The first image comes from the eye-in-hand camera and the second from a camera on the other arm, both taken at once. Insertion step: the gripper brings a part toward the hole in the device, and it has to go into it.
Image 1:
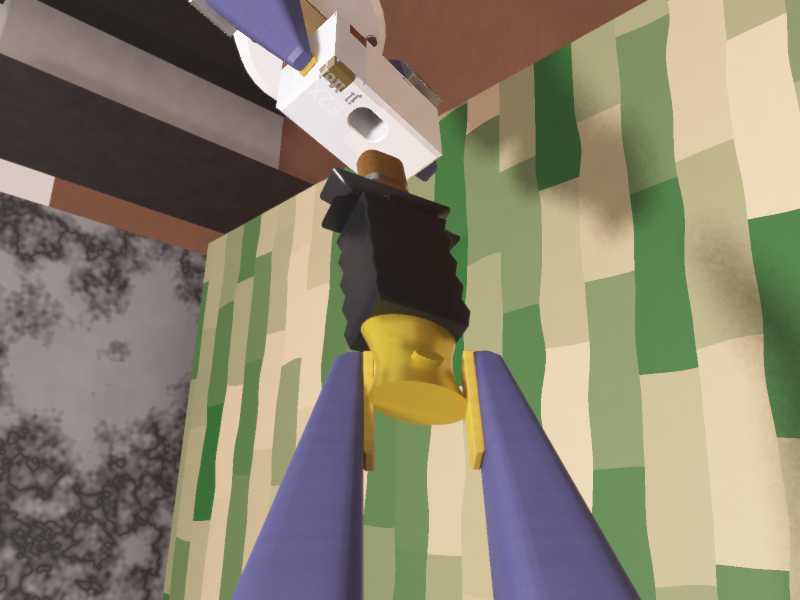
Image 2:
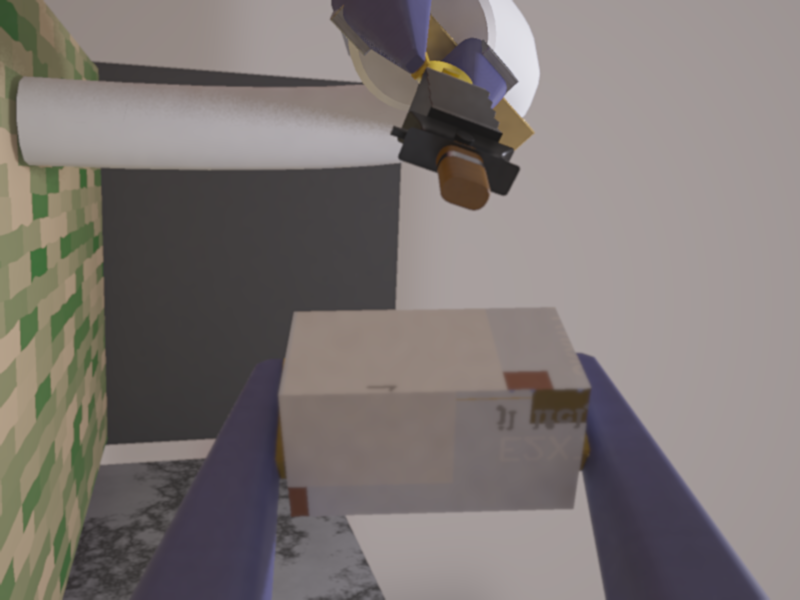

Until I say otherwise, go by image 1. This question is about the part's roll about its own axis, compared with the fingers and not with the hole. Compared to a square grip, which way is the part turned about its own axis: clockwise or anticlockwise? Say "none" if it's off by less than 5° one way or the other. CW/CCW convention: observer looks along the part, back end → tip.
clockwise
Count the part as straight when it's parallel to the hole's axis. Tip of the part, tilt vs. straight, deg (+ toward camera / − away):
-6°
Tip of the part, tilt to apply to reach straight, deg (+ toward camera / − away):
6°
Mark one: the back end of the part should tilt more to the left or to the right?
left
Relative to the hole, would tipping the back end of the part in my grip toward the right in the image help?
No
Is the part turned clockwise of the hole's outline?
No.
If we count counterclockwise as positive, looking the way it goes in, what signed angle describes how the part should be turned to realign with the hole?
-21°
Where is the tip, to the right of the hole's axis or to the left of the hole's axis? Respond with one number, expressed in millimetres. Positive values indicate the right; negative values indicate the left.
3.0
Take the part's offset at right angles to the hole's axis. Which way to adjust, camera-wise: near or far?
Far.
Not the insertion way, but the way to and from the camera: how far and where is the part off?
16.3 mm too close to the camera
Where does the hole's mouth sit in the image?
(367, 125)
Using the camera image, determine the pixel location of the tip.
(379, 165)
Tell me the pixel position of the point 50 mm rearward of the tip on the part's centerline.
(405, 314)
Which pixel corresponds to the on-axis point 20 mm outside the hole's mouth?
(367, 169)
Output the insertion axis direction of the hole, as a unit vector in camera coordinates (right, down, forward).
[-0.03, -0.74, 0.67]
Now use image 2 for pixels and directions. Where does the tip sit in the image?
(465, 194)
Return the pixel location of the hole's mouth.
(431, 345)
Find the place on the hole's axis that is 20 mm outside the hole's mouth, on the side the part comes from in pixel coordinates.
(424, 292)
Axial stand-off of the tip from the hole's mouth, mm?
39.3 mm
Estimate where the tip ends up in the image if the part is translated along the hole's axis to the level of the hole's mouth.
(491, 276)
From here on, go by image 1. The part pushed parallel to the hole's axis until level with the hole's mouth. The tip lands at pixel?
(378, 72)
